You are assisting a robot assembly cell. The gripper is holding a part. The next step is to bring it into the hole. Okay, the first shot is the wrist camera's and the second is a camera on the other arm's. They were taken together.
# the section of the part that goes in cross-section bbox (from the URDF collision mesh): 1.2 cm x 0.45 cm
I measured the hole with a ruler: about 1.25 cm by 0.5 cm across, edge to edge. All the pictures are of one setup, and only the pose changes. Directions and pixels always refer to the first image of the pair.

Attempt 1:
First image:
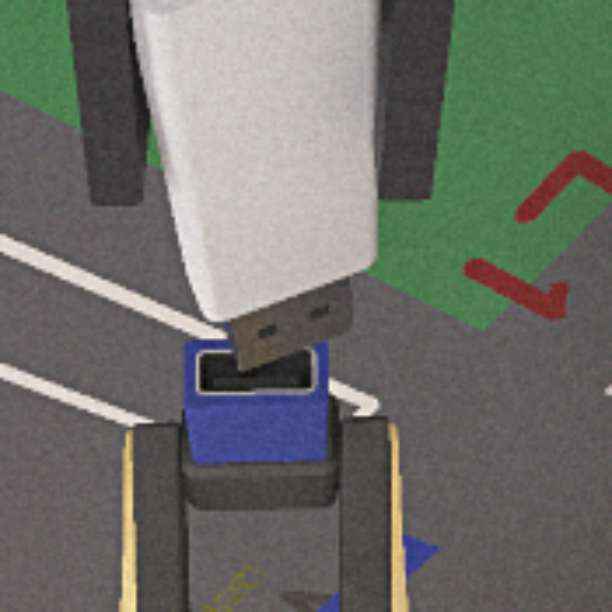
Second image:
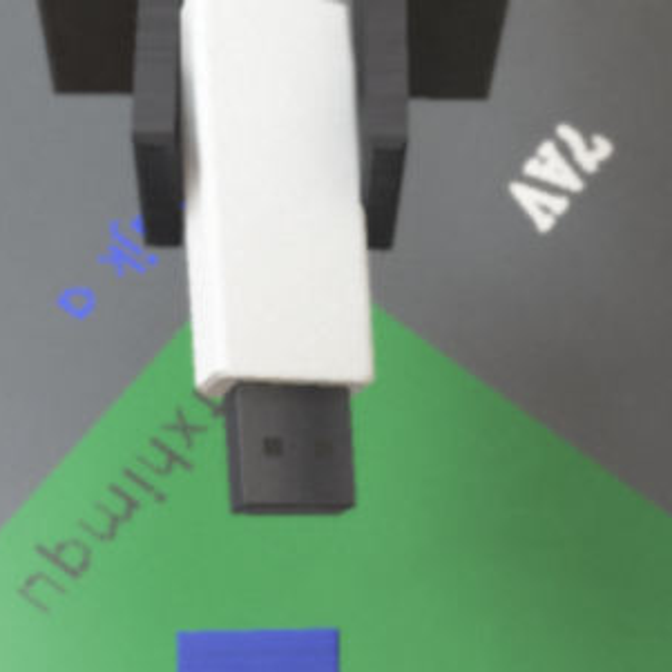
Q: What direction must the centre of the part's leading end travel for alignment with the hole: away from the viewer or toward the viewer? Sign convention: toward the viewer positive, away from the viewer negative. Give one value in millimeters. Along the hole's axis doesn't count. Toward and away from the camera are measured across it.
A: -3.5
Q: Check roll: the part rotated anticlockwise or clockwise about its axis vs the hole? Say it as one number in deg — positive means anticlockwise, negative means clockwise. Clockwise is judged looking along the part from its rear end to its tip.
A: +19.5
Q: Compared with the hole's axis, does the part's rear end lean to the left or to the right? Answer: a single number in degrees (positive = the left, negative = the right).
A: +2.4
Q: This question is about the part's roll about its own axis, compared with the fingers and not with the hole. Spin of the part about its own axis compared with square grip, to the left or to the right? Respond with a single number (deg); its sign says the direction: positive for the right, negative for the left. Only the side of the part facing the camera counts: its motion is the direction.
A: +19.7
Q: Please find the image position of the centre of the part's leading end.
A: (288,335)
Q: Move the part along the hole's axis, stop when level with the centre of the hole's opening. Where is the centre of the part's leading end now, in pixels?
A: (290,396)
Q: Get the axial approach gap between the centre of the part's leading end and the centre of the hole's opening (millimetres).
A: 11.9 mm

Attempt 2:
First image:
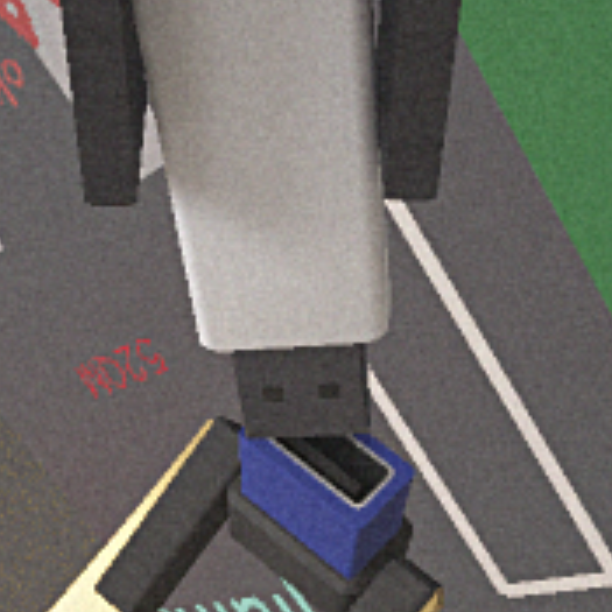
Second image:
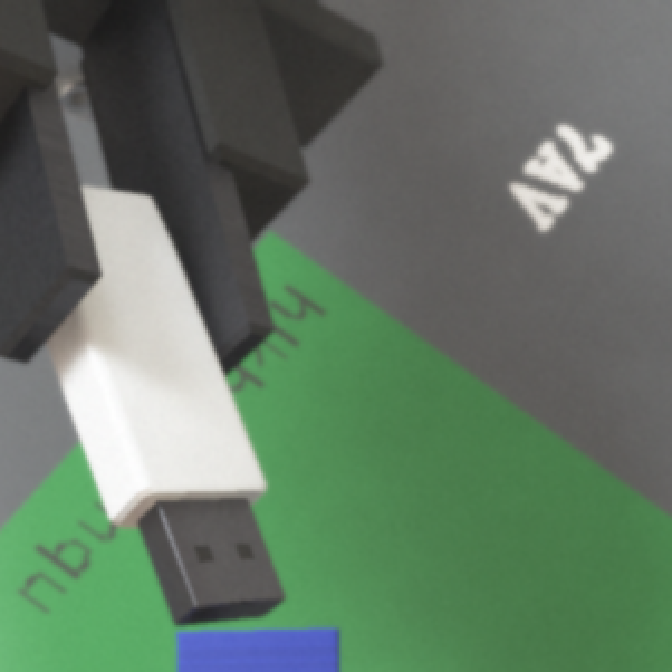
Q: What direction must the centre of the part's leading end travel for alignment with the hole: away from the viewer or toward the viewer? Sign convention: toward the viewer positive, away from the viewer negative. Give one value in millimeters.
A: +1.6
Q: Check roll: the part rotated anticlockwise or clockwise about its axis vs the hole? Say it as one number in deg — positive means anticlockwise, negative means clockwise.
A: +38.1
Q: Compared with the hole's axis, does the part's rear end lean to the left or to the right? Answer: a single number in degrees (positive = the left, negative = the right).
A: +9.8
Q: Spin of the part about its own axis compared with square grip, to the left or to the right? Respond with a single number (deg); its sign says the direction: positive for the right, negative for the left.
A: -5.1
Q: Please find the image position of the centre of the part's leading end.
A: (308,422)
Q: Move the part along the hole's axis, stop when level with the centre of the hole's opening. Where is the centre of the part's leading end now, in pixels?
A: (307,434)
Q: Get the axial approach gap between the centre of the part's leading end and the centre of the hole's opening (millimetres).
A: 2.4 mm

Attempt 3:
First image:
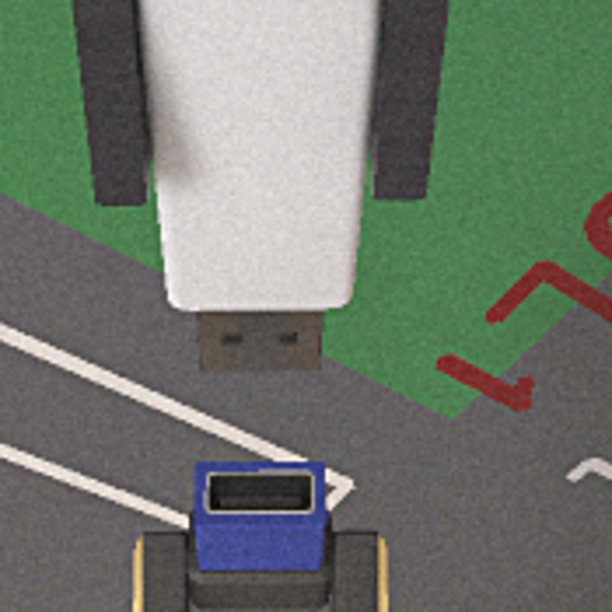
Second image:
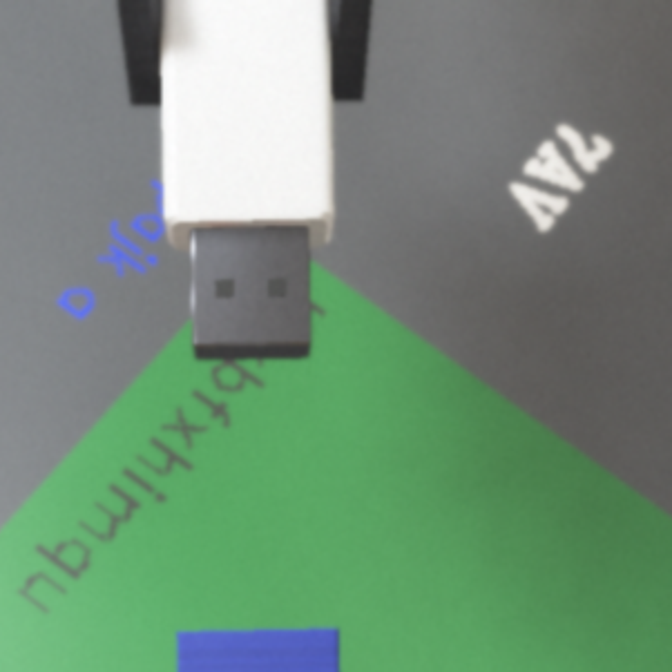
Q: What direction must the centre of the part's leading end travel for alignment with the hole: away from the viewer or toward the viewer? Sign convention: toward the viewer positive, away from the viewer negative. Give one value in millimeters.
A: 0.0
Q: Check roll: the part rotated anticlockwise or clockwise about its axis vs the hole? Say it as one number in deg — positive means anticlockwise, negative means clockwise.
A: 0.0
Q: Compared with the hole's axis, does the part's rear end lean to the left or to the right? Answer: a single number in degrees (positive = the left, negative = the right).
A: 0.0
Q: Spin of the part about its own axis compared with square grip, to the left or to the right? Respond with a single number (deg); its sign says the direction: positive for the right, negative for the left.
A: 0.0
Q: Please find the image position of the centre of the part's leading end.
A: (259,354)
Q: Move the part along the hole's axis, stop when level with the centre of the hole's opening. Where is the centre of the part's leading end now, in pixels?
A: (259,492)
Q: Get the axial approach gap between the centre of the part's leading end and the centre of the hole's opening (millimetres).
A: 28.9 mm
